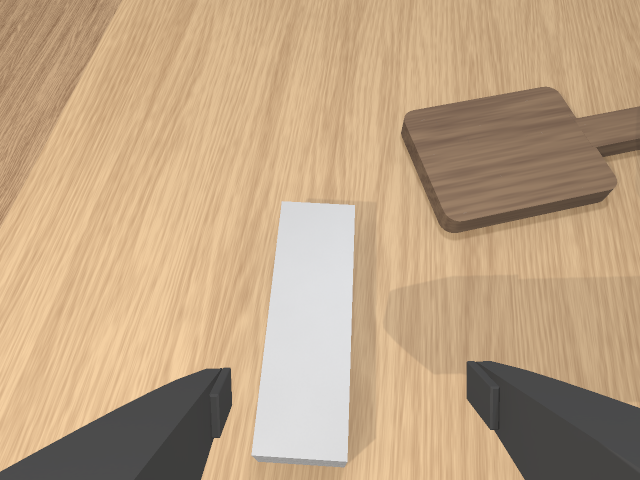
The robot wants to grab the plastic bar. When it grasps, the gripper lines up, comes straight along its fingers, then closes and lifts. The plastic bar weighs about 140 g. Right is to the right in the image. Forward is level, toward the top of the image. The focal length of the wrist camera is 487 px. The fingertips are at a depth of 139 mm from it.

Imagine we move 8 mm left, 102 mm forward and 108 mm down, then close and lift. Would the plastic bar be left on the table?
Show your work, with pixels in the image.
Open fingertips: [262, 250] and [377, 247]
Their height above the table: 11 mm
Way in: clear.
The fingers overlap it by 25 mm from their tips.
Width at the pads: 43 mm
Once gripped, the pads press on it about 5° from head-on.
Weight: about 140 g
Center of mass: [310, 323]
The pads can hold that.
Answer: No.

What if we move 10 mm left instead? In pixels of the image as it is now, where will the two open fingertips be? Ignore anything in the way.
[196, 386] and [431, 379]
